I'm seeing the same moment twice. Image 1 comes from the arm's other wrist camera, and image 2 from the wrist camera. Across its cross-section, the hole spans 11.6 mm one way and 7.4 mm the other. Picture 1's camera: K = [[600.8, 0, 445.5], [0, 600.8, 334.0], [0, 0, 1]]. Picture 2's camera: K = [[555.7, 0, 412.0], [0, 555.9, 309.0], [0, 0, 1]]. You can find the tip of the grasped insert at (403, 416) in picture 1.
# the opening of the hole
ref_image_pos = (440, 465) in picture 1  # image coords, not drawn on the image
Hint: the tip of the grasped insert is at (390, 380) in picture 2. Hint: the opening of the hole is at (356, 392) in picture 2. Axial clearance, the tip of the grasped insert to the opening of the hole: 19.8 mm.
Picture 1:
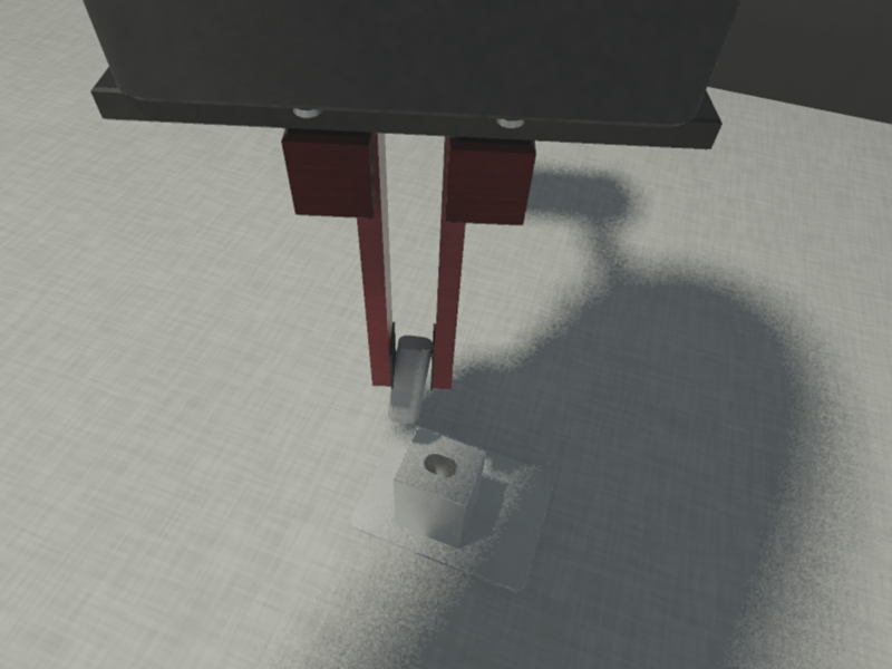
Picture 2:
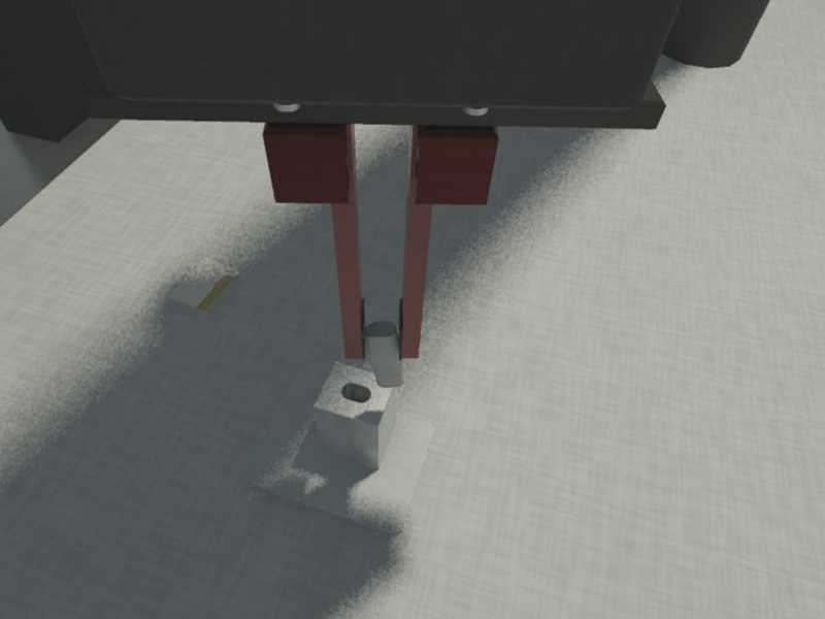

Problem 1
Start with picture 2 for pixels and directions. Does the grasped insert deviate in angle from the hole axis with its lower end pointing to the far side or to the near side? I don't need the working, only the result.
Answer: far side

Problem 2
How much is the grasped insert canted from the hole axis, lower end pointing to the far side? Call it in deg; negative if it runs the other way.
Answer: 5

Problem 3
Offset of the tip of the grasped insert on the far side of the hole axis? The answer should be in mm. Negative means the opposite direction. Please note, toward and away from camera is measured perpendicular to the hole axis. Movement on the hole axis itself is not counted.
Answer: -7.3

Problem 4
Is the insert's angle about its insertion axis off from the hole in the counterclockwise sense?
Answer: Yes.

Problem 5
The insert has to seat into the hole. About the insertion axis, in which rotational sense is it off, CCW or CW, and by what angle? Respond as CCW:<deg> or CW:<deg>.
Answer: CCW:20

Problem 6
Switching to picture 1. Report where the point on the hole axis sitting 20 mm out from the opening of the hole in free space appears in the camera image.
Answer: (443, 436)

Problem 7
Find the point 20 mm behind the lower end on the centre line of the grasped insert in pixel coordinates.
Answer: (410, 376)

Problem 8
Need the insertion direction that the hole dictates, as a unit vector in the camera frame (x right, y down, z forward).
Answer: [-0.04, 0.63, 0.78]

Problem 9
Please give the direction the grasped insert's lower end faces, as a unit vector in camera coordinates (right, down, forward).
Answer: [-0.15, 0.69, 0.71]

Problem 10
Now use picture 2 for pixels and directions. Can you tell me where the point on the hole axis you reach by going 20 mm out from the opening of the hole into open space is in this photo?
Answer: (354, 364)

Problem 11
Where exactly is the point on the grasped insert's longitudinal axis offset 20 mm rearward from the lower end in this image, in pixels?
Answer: (384, 353)

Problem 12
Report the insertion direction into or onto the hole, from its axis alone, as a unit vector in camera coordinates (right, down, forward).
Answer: [-0.04, 0.63, 0.78]

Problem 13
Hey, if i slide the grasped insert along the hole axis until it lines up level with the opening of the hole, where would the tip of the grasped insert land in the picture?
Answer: (390, 408)

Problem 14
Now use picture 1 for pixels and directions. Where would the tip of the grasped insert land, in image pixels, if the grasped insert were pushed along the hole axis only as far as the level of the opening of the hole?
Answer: (403, 445)

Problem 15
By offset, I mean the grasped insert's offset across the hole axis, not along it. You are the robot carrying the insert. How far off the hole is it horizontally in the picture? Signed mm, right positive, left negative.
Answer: -13.0 mm

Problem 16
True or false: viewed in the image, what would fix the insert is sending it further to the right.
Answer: True

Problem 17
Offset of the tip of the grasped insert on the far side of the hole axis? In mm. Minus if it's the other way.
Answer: 7.2
